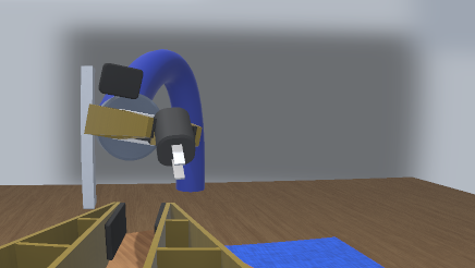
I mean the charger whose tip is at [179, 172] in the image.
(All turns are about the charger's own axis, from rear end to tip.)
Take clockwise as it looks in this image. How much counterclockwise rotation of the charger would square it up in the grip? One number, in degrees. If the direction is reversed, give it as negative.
-19
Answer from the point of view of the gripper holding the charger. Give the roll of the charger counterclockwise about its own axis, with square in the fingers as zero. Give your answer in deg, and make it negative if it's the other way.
-19
